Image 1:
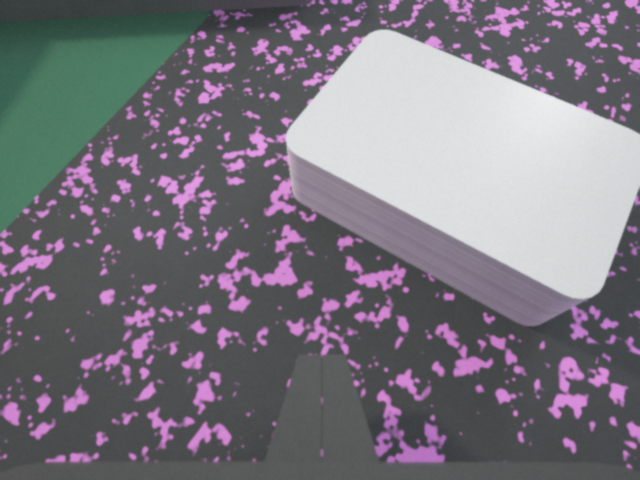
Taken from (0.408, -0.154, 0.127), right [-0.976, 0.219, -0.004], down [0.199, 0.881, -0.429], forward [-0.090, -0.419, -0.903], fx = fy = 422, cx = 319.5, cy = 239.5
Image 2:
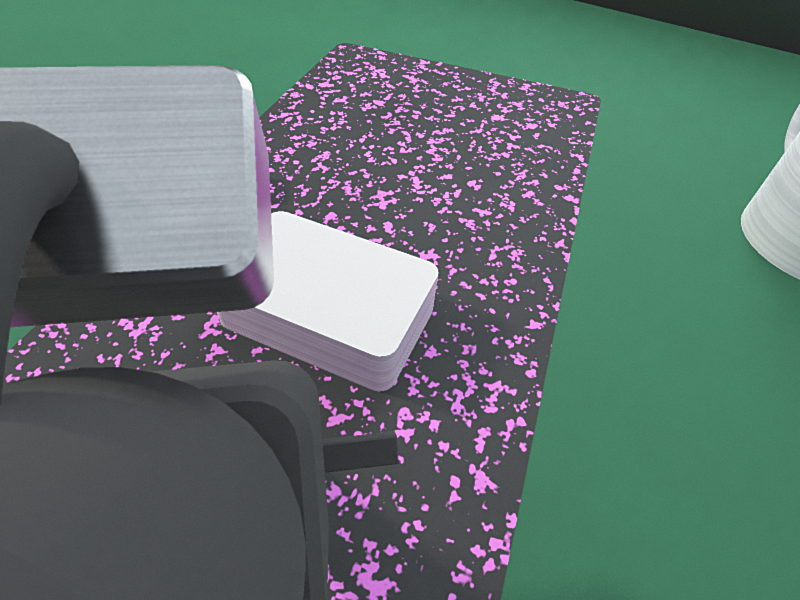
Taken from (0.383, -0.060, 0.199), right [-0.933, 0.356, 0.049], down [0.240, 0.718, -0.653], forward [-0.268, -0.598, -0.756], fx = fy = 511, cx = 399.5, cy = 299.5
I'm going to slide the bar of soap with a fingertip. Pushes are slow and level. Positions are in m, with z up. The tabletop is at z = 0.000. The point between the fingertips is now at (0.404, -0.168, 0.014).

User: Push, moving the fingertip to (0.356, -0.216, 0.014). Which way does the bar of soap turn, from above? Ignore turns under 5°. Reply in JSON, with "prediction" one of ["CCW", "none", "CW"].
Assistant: {"prediction": "none"}

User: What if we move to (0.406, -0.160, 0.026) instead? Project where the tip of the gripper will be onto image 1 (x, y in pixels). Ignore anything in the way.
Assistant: (324, 407)

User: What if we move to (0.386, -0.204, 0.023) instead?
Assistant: (358, 226)
